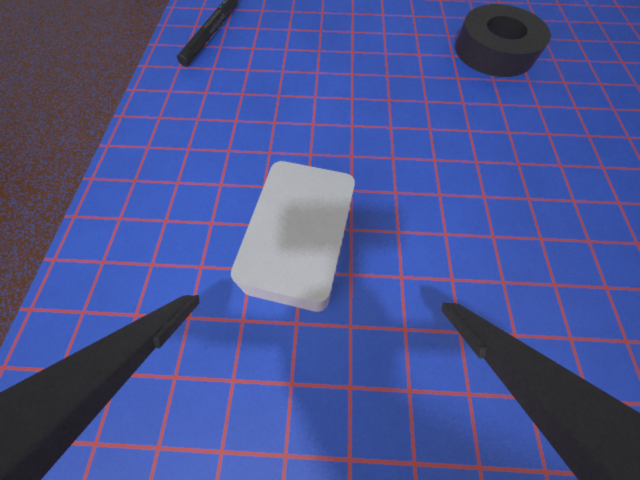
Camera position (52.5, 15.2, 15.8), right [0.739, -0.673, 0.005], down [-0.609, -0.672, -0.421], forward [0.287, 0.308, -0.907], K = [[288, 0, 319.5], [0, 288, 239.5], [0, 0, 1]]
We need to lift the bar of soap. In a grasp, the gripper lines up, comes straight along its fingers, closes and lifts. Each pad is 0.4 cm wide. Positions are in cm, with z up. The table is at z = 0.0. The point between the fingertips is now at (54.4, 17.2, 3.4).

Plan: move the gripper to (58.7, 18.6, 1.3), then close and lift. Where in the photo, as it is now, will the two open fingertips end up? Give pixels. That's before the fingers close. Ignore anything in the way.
(267, 239) and (455, 244)

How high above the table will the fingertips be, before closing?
1.3 cm

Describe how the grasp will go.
A finger hits the bar of soap on the way in.

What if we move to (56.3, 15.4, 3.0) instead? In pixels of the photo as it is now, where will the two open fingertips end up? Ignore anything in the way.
(263, 303) and (499, 310)
